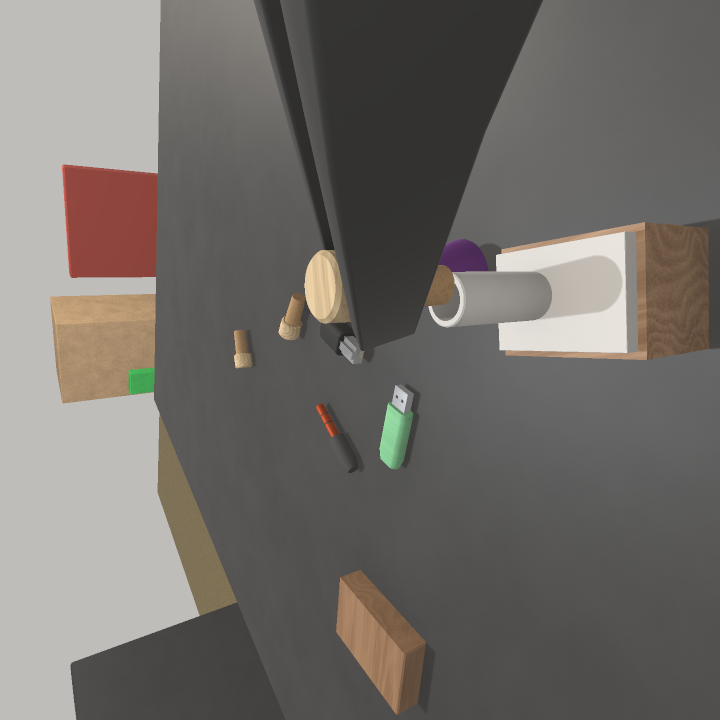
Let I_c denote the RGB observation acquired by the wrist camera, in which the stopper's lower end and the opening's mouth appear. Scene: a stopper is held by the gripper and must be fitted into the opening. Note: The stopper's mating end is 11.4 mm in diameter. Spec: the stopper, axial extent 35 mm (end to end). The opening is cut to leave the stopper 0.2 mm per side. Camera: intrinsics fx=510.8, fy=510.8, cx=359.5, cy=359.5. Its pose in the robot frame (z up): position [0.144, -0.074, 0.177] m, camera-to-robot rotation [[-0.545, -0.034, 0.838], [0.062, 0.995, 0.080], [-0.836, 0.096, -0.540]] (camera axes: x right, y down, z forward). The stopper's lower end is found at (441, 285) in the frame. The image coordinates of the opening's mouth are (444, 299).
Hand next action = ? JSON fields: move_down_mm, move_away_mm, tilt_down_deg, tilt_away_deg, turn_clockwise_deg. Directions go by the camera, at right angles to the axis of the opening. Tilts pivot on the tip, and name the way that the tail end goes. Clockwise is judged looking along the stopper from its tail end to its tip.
{"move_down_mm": 4.0, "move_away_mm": 8.0, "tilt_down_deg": 0, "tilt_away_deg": 0, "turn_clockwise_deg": 0}
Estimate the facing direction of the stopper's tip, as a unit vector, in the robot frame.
[0.00, 0.00, -1.00]
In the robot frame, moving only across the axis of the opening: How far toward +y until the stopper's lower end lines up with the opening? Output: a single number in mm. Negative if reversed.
3.5
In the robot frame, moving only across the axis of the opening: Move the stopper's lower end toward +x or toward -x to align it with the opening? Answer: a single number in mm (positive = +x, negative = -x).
8.2
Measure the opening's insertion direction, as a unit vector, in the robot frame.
[0.00, 0.00, -1.00]
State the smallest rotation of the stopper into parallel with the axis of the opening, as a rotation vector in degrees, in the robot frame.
[0, 0, 0]
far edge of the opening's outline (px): (430, 300)
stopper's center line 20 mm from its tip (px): (377, 286)
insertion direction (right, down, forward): [0.84, -0.10, 0.54]
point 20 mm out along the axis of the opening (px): (387, 302)
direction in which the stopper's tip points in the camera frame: [0.84, -0.09, 0.54]
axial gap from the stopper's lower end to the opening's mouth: 8.6 mm
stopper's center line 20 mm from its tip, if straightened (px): (377, 286)
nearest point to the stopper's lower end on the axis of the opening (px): (421, 300)
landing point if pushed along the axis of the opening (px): (465, 284)
